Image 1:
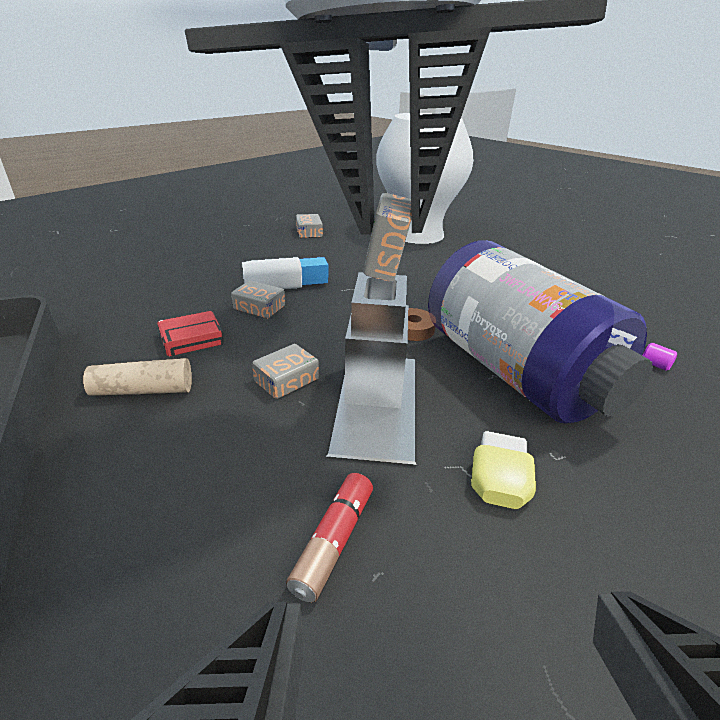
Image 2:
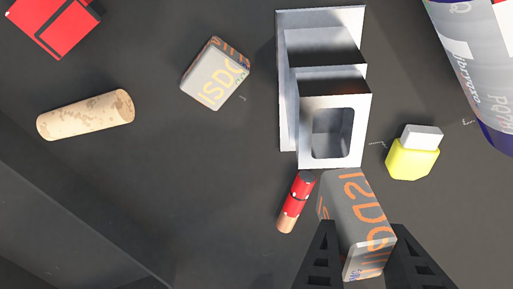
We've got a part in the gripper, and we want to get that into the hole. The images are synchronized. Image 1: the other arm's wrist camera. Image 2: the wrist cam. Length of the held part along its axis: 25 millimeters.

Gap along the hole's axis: 14.1 mm

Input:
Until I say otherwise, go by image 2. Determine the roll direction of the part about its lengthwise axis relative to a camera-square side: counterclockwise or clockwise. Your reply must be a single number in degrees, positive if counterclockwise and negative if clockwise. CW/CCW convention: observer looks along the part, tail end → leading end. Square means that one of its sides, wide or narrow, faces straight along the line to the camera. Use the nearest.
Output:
-22

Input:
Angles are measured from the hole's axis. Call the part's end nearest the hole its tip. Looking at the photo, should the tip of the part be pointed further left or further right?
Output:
It should be pointed further right.

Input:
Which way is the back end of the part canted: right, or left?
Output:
It's canted right.
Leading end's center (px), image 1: (380, 266)
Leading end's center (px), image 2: (336, 188)
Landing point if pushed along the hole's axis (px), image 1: (378, 299)
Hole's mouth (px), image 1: (380, 288)
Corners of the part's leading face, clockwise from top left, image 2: (323, 171), (358, 166), (348, 203), (317, 208)
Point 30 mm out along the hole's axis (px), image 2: (351, 204)
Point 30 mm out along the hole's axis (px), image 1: (385, 217)

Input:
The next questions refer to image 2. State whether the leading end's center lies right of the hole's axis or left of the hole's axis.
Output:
Left
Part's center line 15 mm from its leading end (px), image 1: (389, 231)
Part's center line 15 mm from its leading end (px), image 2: (354, 229)

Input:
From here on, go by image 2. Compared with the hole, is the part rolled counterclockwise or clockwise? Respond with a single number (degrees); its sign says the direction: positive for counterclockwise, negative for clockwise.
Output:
-2

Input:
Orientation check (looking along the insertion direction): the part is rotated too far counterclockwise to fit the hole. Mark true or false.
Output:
False
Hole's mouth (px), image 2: (332, 134)
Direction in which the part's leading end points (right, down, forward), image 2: [-0.17, -0.68, 0.72]
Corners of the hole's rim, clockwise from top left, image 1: (367, 277), (397, 279), (395, 300), (363, 298)
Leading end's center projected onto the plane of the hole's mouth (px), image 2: (329, 159)

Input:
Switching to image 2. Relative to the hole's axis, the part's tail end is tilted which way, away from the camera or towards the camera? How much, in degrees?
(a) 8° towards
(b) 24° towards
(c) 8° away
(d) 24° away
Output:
c

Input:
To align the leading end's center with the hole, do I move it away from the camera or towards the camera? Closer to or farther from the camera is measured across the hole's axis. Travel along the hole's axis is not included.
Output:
Towards

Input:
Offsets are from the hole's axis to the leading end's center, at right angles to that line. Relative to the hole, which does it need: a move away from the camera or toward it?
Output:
toward

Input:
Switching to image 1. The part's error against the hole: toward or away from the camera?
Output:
Toward

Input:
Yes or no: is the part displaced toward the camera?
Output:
Yes

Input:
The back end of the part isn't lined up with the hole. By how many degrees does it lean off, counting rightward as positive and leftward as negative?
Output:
+9°

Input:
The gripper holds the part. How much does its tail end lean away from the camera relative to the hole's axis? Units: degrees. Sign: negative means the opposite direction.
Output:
-6

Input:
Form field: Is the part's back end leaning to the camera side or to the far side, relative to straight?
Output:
The back end leans 6° to the camera side.
